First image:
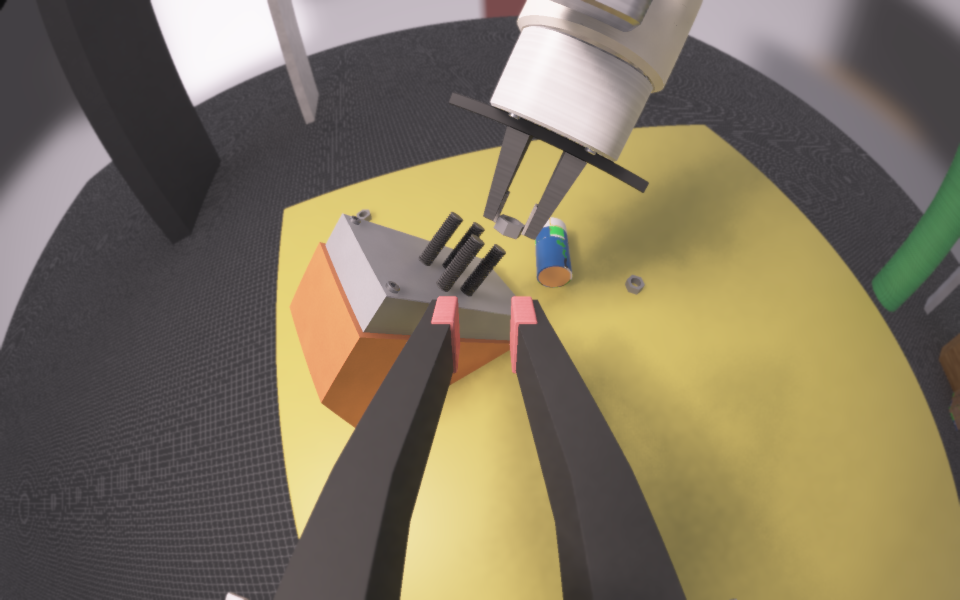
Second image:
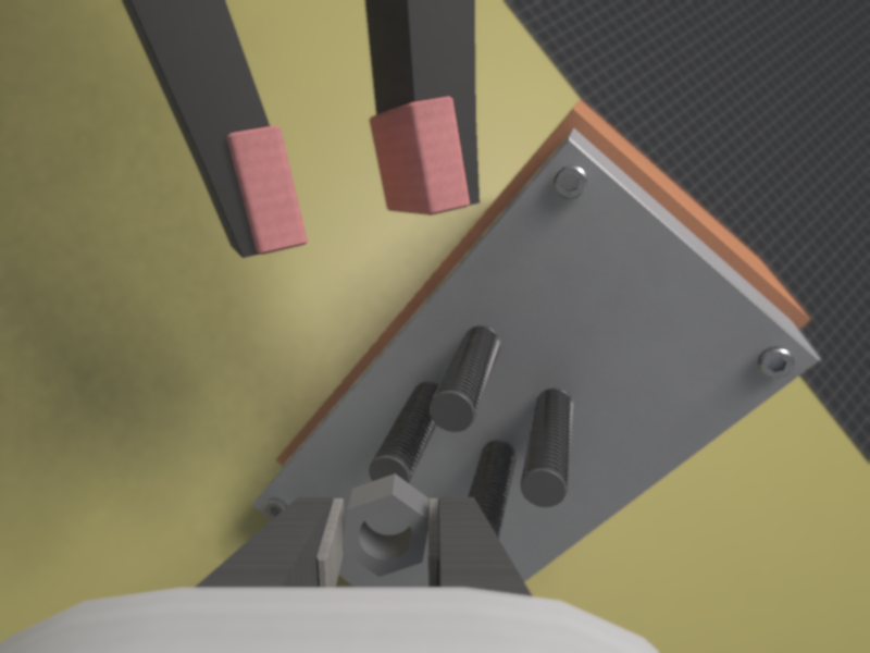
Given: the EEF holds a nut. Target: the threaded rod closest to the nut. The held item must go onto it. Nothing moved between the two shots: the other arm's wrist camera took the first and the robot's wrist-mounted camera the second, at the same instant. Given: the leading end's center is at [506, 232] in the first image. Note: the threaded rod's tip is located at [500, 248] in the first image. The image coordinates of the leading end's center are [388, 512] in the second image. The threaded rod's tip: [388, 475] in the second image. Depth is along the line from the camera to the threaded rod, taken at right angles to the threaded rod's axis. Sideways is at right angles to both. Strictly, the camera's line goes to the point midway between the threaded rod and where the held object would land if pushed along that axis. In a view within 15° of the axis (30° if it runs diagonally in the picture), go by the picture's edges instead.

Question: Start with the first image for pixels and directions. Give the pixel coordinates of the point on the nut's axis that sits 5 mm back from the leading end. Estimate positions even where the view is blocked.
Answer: [510, 223]
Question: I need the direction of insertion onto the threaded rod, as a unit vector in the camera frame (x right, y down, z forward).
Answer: [-0.60, 0.71, 0.36]
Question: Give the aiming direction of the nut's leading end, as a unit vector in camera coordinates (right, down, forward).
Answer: [-0.38, 0.79, 0.49]
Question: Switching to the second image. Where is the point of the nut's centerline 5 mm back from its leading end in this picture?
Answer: [386, 529]
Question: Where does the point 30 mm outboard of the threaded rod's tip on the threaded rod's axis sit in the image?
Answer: [321, 603]
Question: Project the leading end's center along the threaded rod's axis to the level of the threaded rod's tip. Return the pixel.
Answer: [402, 484]
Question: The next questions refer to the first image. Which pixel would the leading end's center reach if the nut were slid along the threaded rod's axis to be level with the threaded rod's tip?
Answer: [496, 244]
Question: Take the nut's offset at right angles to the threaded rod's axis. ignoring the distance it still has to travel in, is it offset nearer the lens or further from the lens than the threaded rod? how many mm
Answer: further from the lens, 1.3 mm
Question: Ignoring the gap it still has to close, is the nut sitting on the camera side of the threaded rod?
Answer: No
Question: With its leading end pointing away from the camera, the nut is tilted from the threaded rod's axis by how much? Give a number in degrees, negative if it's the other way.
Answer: +8
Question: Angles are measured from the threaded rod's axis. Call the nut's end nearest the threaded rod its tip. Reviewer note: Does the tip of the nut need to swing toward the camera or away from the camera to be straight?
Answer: The tip needs to swing 8° toward the camera.
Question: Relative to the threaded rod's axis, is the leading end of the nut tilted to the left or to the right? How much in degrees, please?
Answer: 13 degrees right
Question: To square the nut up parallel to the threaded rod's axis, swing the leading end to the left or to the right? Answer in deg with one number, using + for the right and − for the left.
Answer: -13
